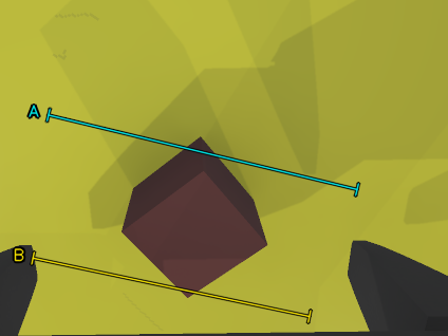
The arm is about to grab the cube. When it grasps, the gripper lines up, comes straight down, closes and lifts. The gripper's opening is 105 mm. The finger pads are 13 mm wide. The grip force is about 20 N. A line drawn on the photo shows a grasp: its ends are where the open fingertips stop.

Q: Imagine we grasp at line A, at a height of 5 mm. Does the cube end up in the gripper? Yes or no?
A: No
